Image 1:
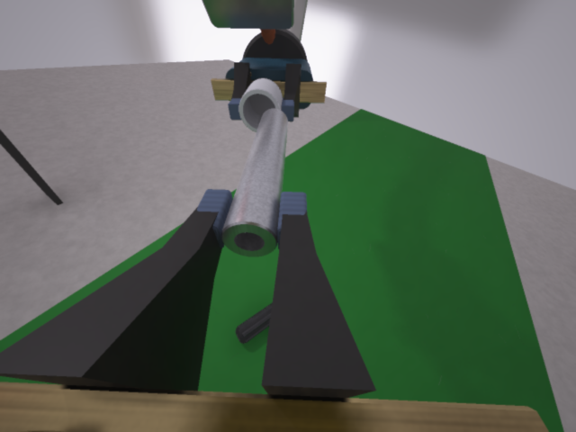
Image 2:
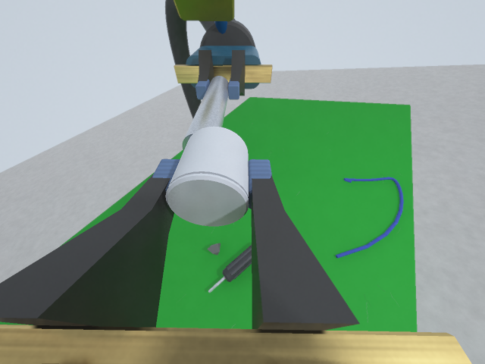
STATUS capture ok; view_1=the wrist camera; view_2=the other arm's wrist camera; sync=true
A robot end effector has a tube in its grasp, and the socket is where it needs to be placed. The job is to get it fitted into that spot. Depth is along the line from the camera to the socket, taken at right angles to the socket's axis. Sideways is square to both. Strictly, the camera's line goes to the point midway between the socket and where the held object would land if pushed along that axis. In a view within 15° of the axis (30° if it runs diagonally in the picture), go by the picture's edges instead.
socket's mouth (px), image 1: [259, 112]
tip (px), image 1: [274, 123]
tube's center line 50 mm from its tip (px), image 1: [265, 166]
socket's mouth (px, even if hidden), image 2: [217, 154]
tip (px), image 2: [199, 149]
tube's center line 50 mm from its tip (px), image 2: [213, 106]
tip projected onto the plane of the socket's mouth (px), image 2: [196, 159]
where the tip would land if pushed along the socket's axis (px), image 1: [275, 118]

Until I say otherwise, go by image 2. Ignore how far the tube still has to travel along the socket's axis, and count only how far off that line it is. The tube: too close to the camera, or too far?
Too far

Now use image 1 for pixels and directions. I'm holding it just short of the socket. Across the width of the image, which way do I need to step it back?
To the left.

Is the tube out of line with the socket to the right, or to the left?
right
